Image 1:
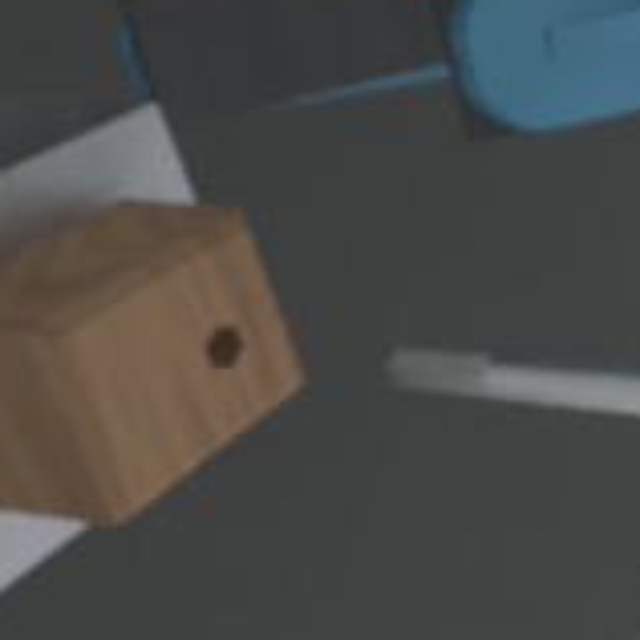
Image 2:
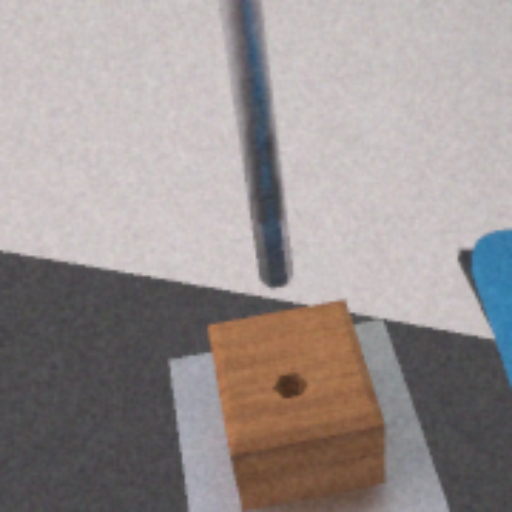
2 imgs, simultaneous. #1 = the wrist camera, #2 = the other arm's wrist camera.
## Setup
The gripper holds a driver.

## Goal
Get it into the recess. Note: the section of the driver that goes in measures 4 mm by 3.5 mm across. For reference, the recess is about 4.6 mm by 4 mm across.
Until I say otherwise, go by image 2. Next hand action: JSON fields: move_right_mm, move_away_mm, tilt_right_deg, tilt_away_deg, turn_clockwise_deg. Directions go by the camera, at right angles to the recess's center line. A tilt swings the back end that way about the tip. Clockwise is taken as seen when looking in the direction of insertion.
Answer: {"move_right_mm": 0.0, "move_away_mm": -0.2, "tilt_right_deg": 0, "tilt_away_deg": 0, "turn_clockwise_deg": 0}

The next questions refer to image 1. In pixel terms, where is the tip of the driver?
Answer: (400, 366)

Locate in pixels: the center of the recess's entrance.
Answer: (224, 347)

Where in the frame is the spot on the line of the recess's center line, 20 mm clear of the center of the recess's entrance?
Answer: (411, 366)

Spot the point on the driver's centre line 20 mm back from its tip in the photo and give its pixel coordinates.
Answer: (597, 387)

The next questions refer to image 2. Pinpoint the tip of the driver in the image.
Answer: (277, 278)

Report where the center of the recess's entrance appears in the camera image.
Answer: (290, 385)

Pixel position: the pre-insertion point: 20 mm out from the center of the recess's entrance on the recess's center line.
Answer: (276, 273)

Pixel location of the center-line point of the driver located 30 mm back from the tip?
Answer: (246, 52)

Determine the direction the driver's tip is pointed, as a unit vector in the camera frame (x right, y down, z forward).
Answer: [0.11, 0.68, 0.72]

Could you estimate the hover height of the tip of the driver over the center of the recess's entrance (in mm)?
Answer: 19 mm

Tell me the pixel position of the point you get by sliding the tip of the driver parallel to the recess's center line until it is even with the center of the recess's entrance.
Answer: (290, 384)

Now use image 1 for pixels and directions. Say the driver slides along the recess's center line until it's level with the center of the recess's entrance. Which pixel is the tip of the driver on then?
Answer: (222, 348)
